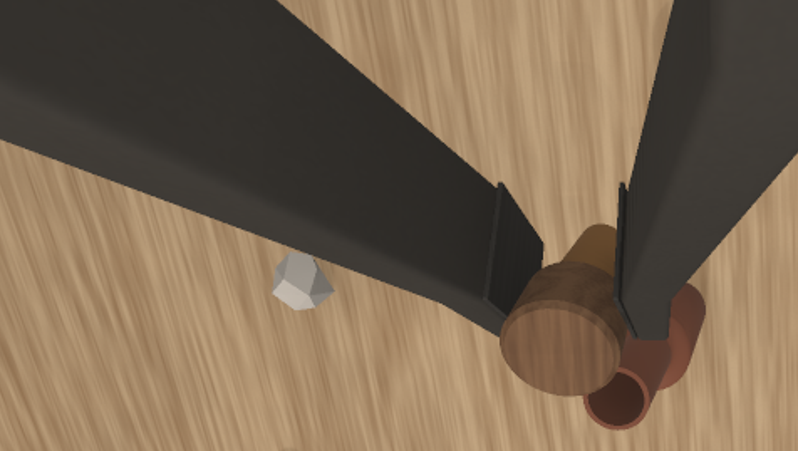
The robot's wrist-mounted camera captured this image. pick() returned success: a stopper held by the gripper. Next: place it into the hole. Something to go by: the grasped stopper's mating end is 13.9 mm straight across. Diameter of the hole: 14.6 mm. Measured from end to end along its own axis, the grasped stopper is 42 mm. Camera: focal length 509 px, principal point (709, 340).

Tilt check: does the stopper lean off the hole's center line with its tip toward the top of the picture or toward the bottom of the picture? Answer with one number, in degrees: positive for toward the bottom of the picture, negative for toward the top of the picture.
-21
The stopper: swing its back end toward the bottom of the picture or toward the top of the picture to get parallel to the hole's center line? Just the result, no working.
up
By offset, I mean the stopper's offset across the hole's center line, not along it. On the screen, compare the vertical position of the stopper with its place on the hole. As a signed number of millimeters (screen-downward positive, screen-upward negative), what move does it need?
+38.6 mm
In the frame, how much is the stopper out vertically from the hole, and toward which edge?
38.6 mm, toward the top edge
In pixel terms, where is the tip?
(603, 246)
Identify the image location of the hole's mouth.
(616, 399)
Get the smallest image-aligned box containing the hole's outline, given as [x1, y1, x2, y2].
[587, 371, 644, 425]
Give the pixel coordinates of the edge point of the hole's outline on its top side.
(614, 371)
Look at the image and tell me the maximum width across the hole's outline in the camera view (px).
57
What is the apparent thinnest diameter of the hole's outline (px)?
53
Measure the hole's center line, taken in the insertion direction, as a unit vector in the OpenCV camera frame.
[0.06, -0.24, 0.97]
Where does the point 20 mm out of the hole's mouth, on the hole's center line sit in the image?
(594, 431)
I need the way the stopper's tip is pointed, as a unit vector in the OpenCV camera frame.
[0.00, -0.57, 0.82]
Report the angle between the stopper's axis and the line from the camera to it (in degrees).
27
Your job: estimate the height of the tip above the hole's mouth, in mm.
3.1
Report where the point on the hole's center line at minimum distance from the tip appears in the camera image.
(613, 403)
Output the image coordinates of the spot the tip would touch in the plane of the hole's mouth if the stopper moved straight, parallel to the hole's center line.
(606, 245)
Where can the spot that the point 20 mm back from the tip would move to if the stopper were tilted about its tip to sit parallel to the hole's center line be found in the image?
(576, 252)
